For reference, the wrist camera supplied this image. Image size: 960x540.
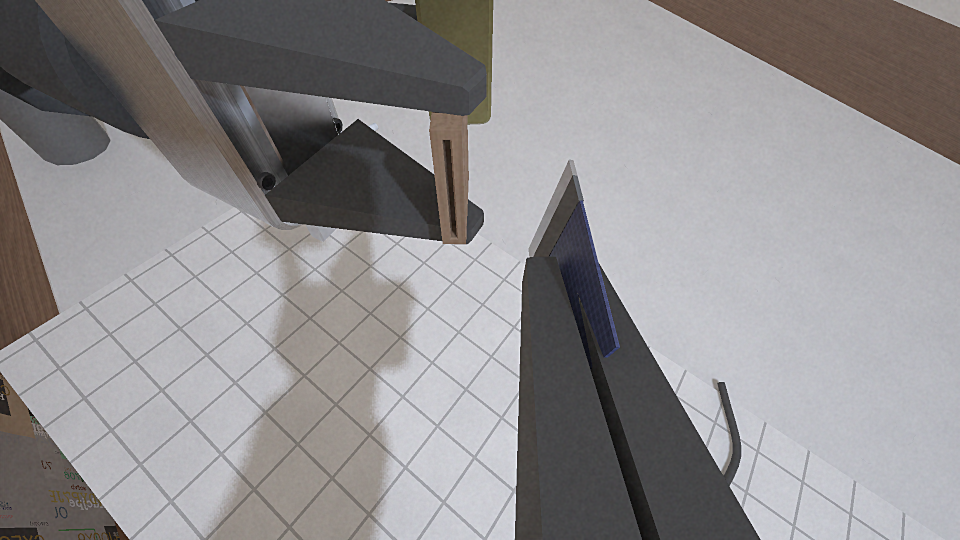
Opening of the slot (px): (450, 196)
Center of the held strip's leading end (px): (547, 210)
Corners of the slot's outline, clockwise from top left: (442, 140), (450, 141), (456, 238), (451, 238)
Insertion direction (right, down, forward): [0.02, -0.83, 0.56]
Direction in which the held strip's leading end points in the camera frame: [-0.03, -0.83, 0.56]
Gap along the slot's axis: 1.2 mm
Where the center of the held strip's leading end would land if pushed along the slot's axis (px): (547, 206)
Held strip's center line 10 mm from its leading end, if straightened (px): (552, 248)
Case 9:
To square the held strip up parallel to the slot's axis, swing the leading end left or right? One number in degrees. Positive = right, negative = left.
3
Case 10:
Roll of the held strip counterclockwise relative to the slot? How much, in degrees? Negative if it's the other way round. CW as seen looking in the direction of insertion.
-10
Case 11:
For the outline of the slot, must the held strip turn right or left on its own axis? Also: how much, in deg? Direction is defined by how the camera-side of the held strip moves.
Left, 10°
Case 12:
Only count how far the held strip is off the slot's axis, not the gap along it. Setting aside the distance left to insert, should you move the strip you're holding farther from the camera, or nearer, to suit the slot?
Nearer
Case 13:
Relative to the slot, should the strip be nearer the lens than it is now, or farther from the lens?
Nearer
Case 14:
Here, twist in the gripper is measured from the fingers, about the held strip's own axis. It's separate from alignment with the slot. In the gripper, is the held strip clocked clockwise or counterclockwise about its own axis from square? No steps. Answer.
Clockwise
